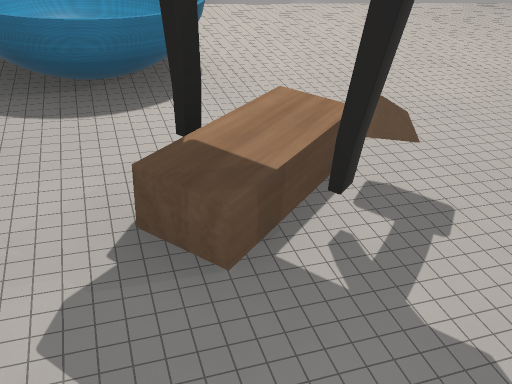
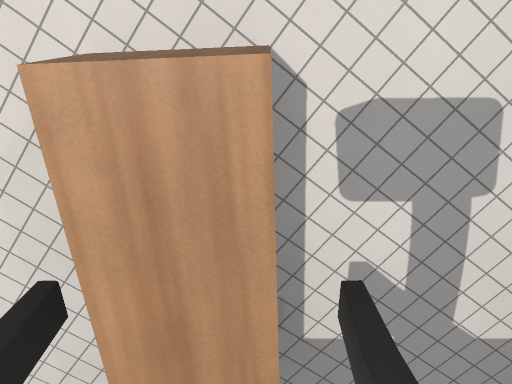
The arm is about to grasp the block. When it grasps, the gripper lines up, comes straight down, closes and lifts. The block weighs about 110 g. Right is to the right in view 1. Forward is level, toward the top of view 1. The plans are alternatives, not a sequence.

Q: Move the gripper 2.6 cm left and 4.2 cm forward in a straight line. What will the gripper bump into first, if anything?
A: The block

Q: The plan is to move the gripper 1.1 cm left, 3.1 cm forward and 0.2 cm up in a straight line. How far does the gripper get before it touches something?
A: About 2.3 cm

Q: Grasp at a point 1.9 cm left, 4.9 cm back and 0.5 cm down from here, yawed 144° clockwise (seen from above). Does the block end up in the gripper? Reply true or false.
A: false

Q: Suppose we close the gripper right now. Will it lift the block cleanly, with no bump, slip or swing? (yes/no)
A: yes

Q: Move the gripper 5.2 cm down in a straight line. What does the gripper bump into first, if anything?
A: The table

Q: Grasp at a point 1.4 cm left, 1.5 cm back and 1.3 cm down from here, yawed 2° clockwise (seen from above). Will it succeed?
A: Yes.
